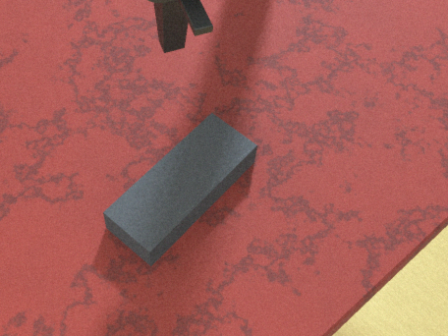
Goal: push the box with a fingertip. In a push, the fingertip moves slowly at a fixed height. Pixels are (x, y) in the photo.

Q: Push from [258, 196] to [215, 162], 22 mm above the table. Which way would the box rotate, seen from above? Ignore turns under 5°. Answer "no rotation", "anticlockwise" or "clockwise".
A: anticlockwise
